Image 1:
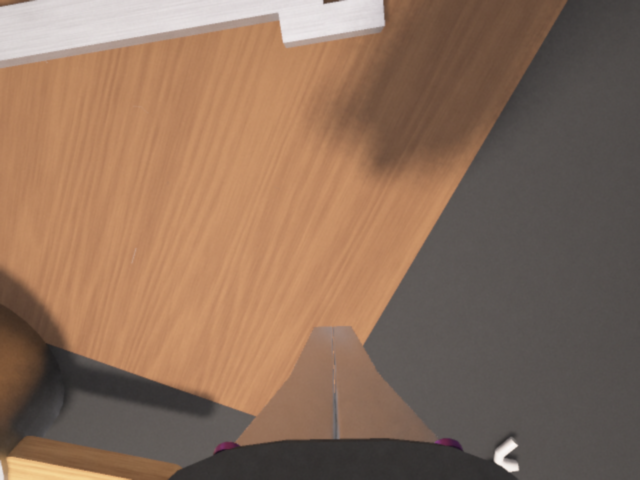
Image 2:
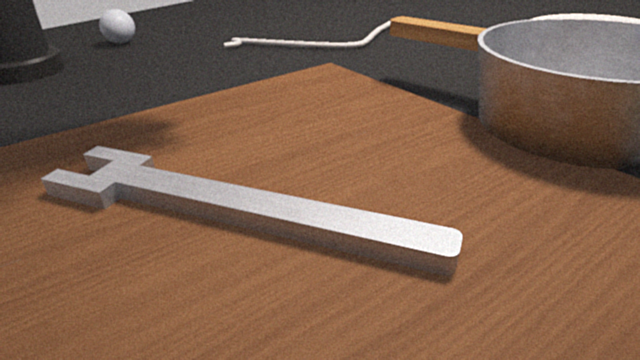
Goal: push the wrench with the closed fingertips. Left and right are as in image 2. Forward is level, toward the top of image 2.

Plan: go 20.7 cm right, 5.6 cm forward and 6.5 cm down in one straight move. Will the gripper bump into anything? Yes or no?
Yes
